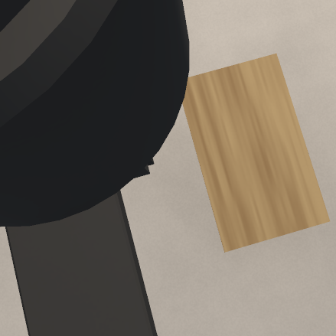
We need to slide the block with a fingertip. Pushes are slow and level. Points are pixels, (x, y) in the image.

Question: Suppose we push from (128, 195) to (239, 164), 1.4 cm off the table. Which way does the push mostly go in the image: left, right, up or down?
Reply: right

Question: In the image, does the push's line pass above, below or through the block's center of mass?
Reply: Through it

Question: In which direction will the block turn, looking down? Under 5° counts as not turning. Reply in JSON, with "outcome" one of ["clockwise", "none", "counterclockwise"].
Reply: {"outcome": "none"}
